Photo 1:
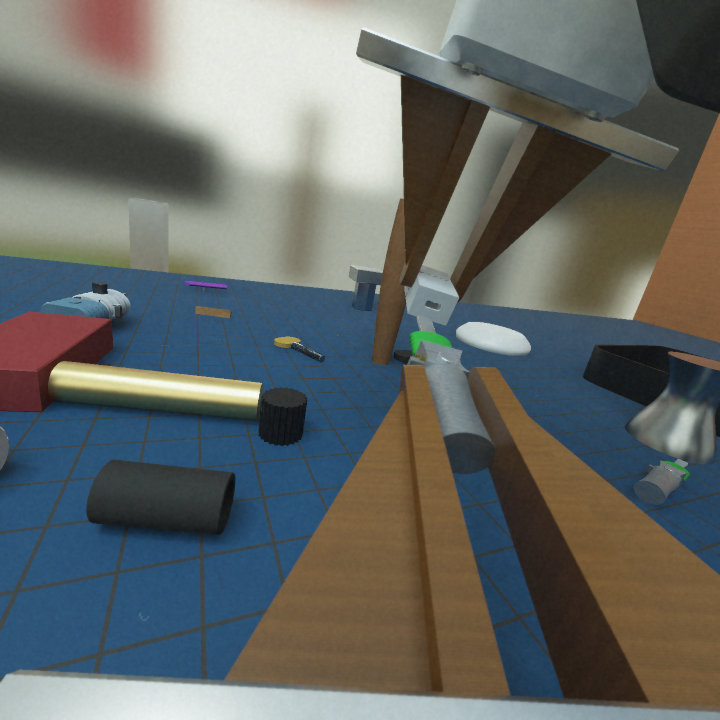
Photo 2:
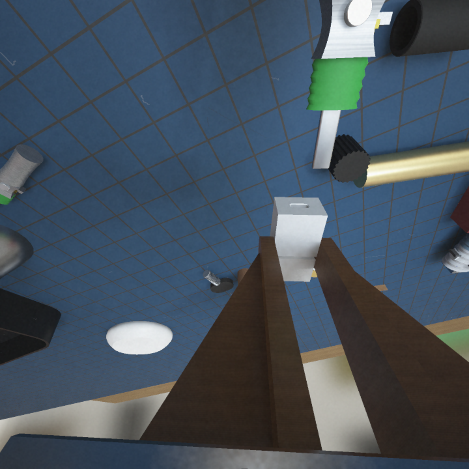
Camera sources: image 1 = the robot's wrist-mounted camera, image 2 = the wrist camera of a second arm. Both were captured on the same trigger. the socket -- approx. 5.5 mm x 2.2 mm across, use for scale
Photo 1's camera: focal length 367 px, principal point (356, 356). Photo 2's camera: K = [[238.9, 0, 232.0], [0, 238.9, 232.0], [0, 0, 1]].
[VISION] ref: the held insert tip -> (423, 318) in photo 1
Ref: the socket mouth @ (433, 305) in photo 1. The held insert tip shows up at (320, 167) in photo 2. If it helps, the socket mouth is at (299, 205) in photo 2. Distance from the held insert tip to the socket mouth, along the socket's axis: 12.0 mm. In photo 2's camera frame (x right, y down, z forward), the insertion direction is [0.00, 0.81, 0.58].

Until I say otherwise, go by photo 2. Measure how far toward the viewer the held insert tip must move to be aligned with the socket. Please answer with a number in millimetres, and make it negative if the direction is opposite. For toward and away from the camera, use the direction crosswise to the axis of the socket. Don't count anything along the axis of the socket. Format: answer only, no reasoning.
2
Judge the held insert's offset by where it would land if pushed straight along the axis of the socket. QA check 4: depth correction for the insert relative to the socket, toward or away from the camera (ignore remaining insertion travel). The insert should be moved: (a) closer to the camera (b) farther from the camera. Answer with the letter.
a
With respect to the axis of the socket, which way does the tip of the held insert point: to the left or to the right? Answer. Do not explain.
right
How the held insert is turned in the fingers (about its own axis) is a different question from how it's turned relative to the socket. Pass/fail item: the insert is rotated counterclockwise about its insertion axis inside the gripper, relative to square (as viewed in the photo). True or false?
False
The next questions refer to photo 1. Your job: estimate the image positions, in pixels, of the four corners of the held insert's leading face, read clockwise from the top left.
(417, 314), (431, 318), (430, 322), (415, 319)
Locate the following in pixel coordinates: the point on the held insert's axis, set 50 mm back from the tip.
(453, 419)
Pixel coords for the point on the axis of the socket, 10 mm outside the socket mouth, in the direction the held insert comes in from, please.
(436, 317)
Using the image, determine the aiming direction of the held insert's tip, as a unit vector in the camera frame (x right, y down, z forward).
[0.04, -0.50, 0.86]
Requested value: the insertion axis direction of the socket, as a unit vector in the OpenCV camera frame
[0.07, -0.50, 0.87]
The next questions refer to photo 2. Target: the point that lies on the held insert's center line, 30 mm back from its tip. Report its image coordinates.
(345, 32)
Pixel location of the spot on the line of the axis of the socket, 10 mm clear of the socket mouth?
(305, 175)
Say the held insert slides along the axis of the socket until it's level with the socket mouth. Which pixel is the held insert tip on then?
(312, 204)
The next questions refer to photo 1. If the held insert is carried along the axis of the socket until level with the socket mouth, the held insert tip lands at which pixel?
(420, 305)
